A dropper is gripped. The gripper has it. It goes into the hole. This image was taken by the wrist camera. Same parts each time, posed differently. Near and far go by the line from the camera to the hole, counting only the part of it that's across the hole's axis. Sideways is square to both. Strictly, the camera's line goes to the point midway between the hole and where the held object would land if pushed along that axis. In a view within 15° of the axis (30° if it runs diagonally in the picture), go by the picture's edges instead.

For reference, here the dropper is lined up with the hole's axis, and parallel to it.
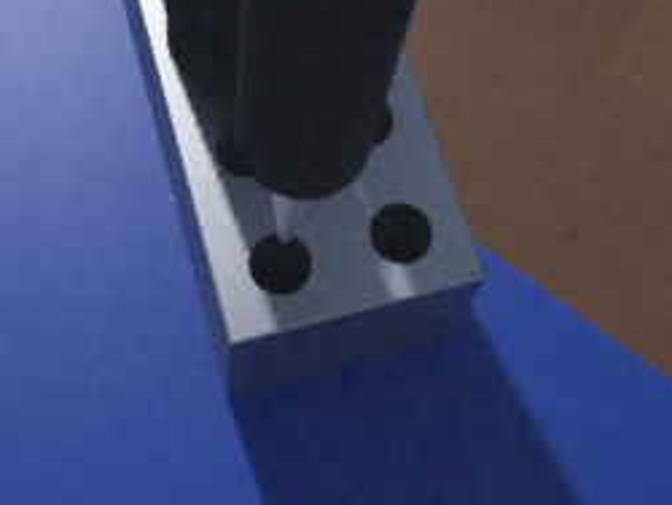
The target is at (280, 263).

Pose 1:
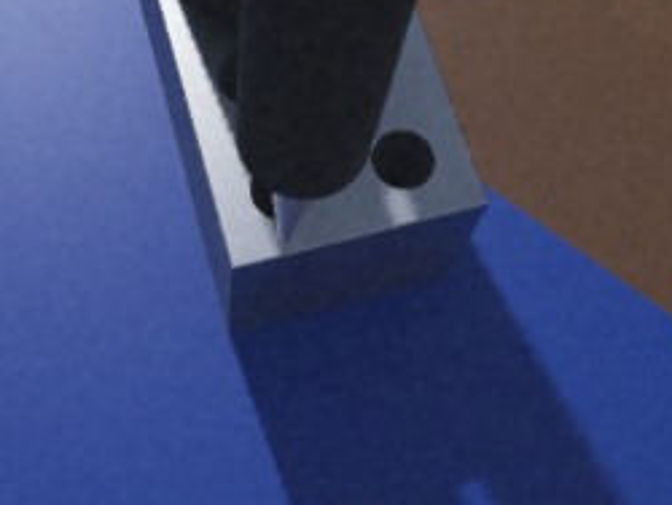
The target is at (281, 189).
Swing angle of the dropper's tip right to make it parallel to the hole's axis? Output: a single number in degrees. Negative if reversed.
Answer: 0
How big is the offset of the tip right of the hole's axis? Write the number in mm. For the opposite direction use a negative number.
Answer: +2
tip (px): (284, 237)
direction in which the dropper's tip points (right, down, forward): [-0.01, 0.45, 0.89]
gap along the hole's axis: 8 mm

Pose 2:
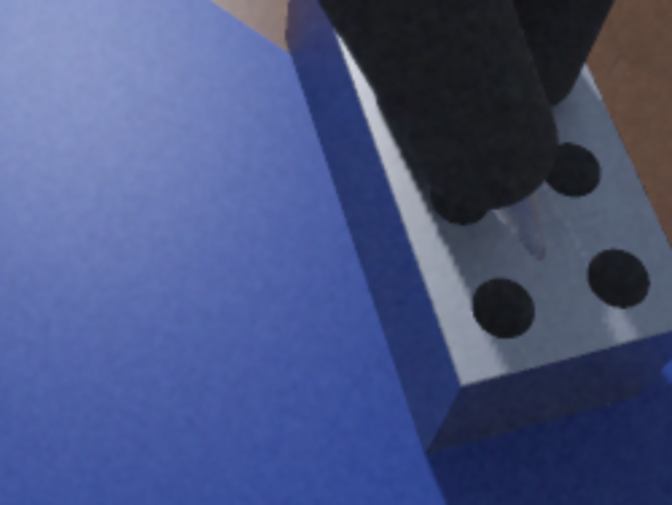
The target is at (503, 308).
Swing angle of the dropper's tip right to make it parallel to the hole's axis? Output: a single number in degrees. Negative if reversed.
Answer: -16
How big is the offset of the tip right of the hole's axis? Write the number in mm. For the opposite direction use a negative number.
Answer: +1
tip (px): (539, 254)
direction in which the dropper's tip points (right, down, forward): [0.34, 0.46, 0.82]
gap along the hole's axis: 28 mm

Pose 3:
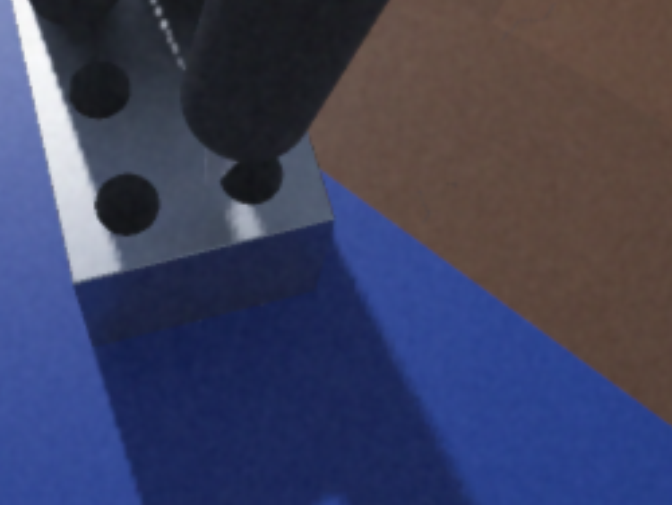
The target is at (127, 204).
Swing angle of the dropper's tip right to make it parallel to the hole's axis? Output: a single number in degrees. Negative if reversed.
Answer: +6
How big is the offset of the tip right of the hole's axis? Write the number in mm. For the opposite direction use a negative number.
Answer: +13
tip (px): (209, 181)
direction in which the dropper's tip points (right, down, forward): [-0.11, 0.37, 0.92]
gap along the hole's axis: 9 mm

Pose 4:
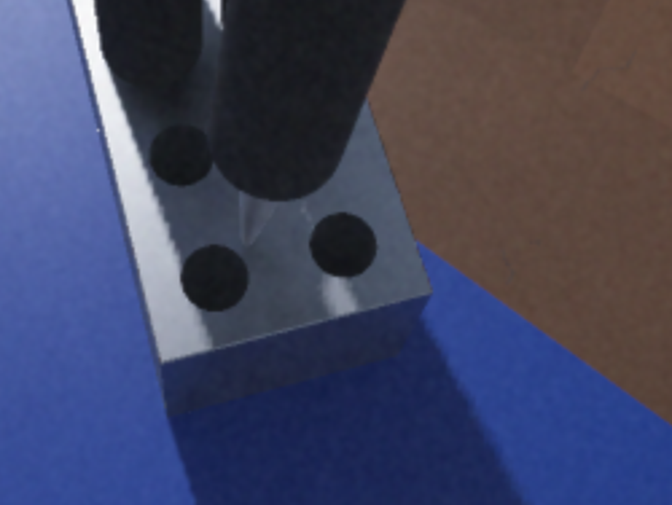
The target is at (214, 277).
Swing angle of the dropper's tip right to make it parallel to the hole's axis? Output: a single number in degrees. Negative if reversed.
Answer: +3
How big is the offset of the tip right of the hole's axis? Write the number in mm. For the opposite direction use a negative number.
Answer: +5
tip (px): (247, 239)
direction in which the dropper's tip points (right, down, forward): [-0.06, 0.45, 0.89]
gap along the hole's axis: 3 mm

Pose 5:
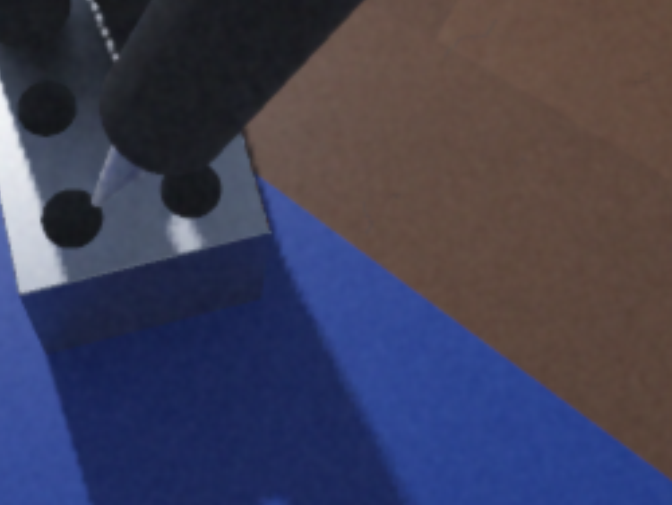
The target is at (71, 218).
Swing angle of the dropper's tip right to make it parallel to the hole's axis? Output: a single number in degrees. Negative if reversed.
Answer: +14
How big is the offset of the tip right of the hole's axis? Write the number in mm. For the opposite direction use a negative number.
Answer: +5
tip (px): (97, 201)
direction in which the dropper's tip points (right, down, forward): [-0.27, 0.39, 0.88]
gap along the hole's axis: 22 mm

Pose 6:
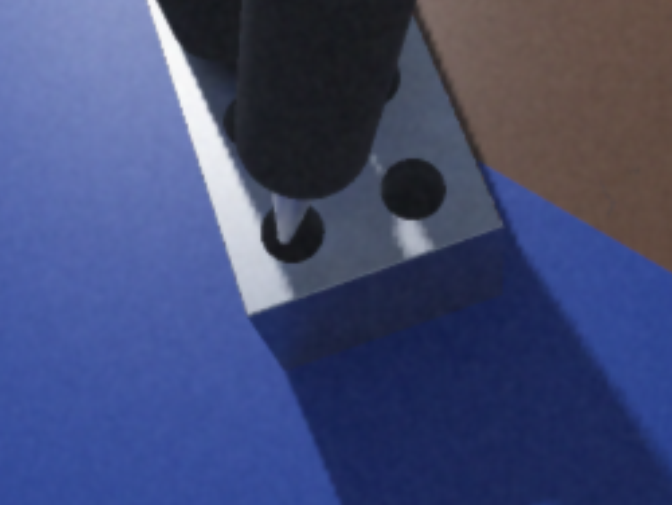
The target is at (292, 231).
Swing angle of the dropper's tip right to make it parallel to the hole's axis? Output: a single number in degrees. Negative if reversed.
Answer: +10
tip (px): (284, 237)
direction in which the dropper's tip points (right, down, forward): [-0.01, 0.45, 0.89]
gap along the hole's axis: 11 mm

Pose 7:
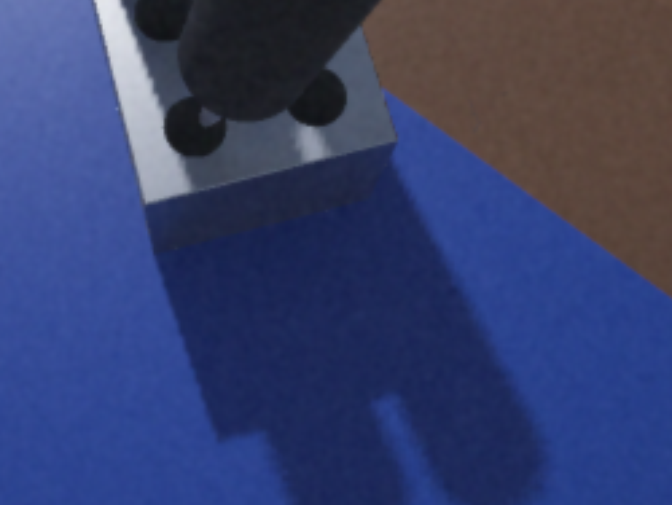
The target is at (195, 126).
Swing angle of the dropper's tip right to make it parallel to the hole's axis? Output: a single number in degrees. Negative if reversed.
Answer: +6
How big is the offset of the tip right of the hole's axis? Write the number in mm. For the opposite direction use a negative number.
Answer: +2
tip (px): (206, 120)
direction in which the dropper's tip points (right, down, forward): [-0.12, 0.27, 0.95]
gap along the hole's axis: 10 mm
